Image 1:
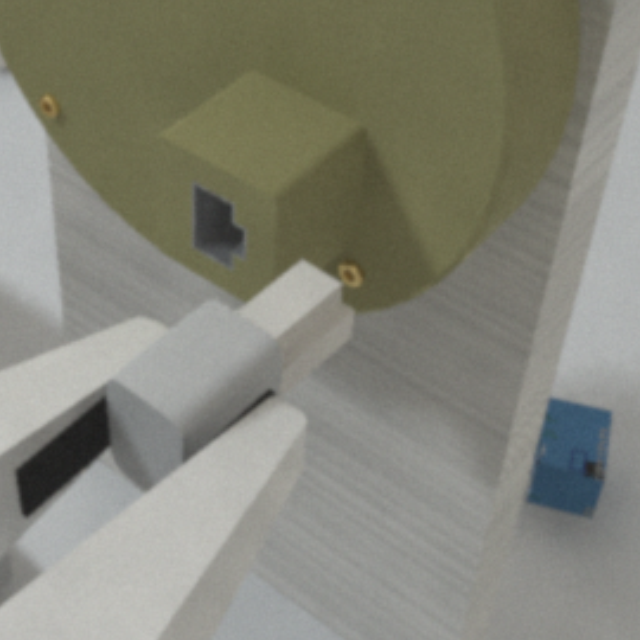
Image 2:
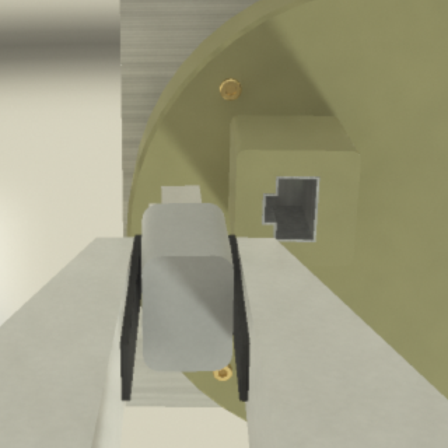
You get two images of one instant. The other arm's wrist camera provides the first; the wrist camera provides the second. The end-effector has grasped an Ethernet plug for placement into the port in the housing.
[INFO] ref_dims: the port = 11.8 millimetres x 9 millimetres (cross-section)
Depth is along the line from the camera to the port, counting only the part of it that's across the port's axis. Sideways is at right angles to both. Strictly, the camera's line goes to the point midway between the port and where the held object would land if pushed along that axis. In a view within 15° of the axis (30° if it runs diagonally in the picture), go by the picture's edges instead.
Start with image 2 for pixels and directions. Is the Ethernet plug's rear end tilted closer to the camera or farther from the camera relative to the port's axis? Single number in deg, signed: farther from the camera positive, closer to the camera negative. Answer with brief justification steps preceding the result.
Tip at [180, 216]
30 mm back along its center line: [186, 303]
If it were straight, that would be at [178, 305]
The difference has a component of 0.8 px closer to the camera
At about 6.35 px/mm, that's 0.8 / 6.35 = 0.1 mm
Its rear end leans asin(0.1 / 30) = 0° that way
Answer: 0
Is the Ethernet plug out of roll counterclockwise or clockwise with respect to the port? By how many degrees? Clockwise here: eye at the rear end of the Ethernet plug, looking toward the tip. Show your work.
Across its tip, its midline runs from [155, 216] to [205, 215]
Matched to the port, that would run from [155, 216] to [205, 216]
So it's rolled about 0°
Answer: 0°
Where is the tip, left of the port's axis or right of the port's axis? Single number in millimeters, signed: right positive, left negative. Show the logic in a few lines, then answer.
Tip at [180, 216], port at [296, 209]
Gap along the axis ≈ 2.5 mm
Pushed straight in, it lands at [180, 210]
Its miss has a component of 114.6 px left
Scale that way ≈ 5.61 px/mm
Offset = 114.6 / 5.61 = 20.4 mm
Answer: -20.4
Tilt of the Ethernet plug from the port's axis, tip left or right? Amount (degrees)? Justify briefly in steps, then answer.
Tip at [180, 216]
30 mm back along its center line: [186, 303]
If it were straight, that would be at [178, 305]
The difference has a component of 8.4 px right
At about 7.13 px/mm, that's 8.4 / 7.13 = 1.2 mm
Its rear end leans asin(1.2 / 30) = 2° that way, so its tip points left
Answer: 2° left
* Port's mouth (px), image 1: [213, 226]
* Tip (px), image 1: [320, 302]
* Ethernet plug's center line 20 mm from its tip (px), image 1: [218, 387]
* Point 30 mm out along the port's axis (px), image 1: [62, 344]
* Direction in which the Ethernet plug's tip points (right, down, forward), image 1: [0.70, -0.50, 0.51]
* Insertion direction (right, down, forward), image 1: [0.67, -0.51, 0.54]
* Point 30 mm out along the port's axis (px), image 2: [323, 295]
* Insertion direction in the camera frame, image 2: [0.01, -0.29, 0.96]
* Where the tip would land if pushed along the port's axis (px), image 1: [332, 292]
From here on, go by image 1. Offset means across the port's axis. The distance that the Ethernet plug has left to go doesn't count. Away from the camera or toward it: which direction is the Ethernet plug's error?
Toward the camera.
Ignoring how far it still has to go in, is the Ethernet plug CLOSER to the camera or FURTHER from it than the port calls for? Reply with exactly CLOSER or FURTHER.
CLOSER
